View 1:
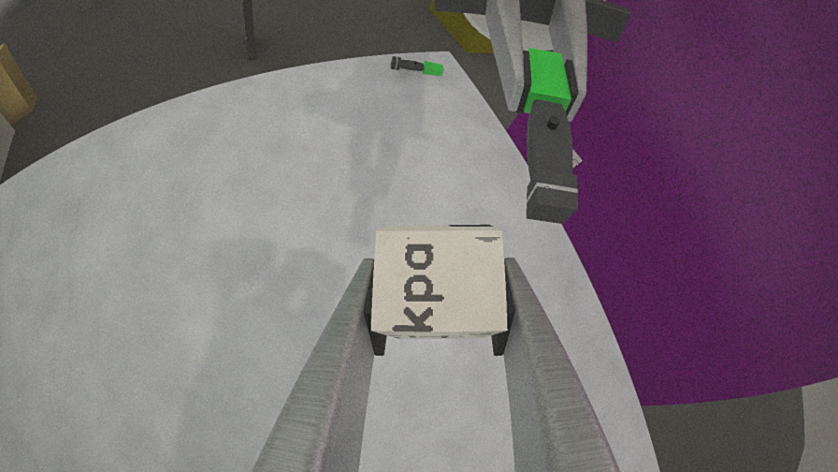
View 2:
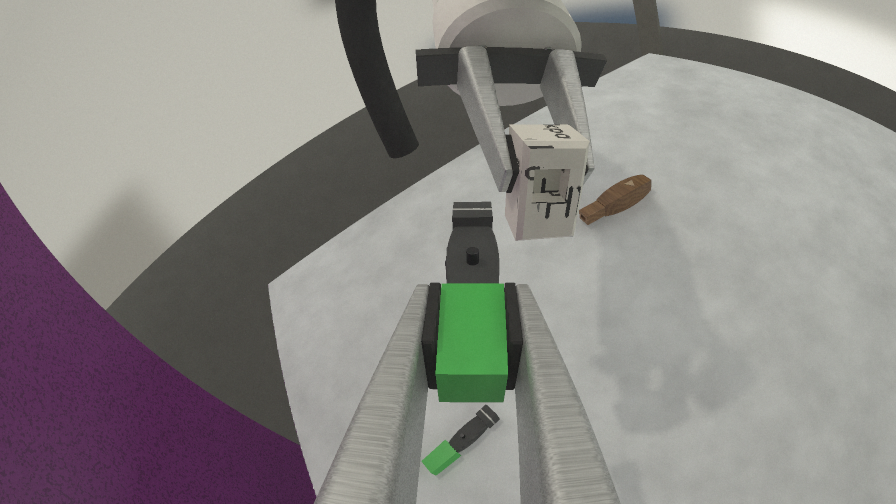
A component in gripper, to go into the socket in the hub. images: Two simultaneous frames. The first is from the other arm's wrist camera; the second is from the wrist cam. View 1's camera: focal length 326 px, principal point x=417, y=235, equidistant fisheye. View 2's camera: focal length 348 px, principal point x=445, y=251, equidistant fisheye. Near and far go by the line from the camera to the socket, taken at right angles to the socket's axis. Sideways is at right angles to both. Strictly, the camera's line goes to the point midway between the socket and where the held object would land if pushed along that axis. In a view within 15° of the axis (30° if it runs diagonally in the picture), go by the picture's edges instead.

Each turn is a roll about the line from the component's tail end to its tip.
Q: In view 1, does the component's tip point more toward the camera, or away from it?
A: Toward
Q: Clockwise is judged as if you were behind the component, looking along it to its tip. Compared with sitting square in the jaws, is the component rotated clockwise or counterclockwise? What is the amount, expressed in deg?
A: 0°
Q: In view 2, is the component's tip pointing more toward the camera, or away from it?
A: Away
